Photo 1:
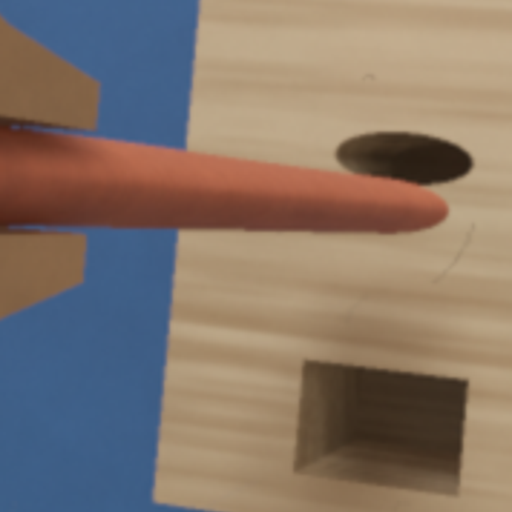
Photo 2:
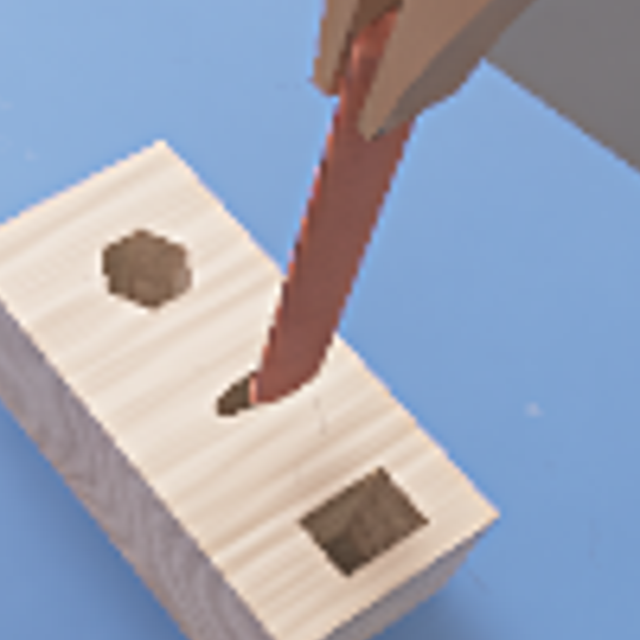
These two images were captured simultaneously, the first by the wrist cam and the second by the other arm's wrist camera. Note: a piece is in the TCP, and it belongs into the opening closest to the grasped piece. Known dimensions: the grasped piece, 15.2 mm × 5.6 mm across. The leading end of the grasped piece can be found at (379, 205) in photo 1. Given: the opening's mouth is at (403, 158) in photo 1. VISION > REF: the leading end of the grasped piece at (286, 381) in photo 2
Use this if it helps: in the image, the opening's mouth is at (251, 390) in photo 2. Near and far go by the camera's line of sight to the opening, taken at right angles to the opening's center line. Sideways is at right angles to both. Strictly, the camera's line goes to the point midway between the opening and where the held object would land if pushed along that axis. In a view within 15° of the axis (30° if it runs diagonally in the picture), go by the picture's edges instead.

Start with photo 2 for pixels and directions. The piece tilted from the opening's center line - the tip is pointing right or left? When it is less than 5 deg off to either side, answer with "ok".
ok

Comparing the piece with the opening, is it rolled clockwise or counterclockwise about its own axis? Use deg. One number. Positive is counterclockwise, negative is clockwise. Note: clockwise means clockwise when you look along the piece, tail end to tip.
1

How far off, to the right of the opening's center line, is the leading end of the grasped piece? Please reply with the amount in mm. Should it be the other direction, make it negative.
4.7

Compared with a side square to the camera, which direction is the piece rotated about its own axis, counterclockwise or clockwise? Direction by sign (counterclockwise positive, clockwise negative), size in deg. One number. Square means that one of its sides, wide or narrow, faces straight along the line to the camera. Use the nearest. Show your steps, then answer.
Across its tip, its midline runs from (279, 373) to (293, 389)
Square to the camera, that would run from (275, 377) to (296, 384)
So it's rolled about 34° clockwise
=> -34

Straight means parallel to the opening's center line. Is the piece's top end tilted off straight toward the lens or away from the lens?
Toward the lens, 3 degrees.

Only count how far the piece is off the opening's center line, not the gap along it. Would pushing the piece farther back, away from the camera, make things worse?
No

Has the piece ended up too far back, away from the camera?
No

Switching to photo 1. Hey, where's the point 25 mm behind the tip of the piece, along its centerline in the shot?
(287, 198)

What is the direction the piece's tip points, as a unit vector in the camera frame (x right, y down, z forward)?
[0.33, 0.07, 0.94]

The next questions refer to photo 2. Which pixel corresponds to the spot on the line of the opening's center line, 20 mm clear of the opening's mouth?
(277, 324)

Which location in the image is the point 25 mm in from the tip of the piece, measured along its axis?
(315, 296)

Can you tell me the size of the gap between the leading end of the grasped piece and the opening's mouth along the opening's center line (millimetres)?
10.0

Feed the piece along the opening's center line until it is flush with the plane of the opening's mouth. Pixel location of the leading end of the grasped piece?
(272, 412)

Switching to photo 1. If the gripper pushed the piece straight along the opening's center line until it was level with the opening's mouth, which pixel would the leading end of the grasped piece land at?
(402, 207)
